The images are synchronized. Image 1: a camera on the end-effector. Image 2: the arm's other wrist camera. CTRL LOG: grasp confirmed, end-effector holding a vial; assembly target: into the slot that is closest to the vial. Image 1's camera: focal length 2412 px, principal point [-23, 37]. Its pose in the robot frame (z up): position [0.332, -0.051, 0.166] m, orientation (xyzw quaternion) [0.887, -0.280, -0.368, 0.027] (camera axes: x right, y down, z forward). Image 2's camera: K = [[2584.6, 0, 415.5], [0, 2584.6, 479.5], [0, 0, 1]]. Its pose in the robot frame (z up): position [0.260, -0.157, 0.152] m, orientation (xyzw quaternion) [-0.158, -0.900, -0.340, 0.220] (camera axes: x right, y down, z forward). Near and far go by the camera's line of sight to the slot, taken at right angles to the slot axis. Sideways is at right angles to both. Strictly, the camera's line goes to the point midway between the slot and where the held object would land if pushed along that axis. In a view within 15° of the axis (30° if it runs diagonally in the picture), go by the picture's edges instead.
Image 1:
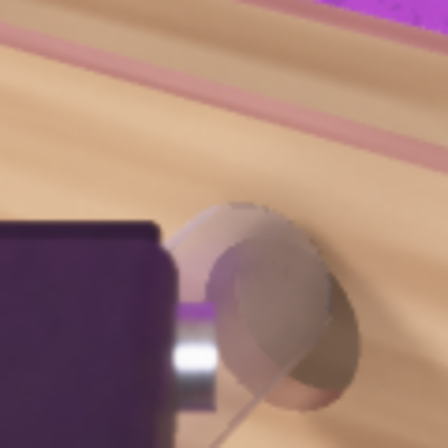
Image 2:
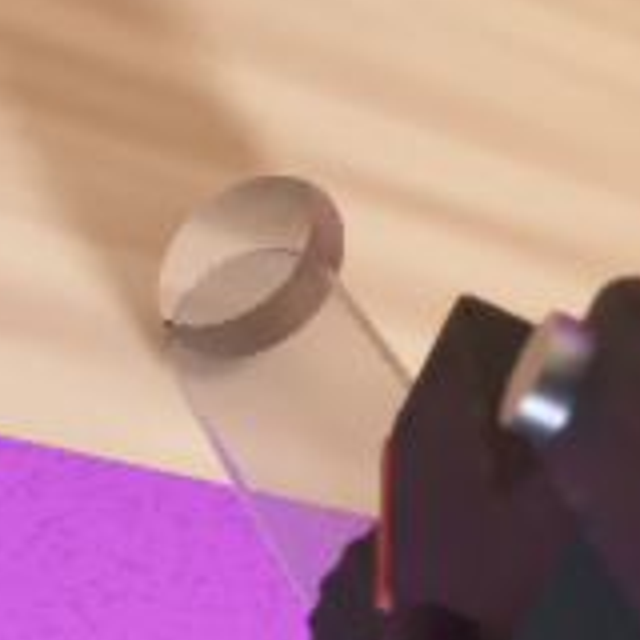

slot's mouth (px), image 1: [280, 324]
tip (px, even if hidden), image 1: [255, 280]
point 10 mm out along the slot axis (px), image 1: [204, 372]
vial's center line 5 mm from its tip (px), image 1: [228, 305]
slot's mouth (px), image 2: [253, 268]
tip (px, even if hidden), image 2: [255, 329]
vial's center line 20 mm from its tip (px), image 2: [358, 484]
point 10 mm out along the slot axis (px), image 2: [326, 346]
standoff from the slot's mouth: 1.2 mm
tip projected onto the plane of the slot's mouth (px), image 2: [247, 320]
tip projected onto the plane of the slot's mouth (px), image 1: [264, 274]
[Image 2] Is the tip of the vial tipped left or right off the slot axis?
right
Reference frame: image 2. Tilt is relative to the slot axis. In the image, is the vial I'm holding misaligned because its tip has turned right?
Yes
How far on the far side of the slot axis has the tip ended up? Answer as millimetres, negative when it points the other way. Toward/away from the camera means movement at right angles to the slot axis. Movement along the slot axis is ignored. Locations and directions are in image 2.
3.0
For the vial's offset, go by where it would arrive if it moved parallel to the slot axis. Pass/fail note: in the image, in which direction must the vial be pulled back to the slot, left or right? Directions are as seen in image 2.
Right
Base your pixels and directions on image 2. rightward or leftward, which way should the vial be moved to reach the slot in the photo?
rightward
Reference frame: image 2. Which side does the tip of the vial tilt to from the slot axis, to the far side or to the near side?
far side
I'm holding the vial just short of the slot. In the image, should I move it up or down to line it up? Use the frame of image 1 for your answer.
down
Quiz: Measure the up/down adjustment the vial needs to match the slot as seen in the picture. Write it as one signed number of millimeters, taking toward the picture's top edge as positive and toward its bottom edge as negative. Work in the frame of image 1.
-3.8 mm
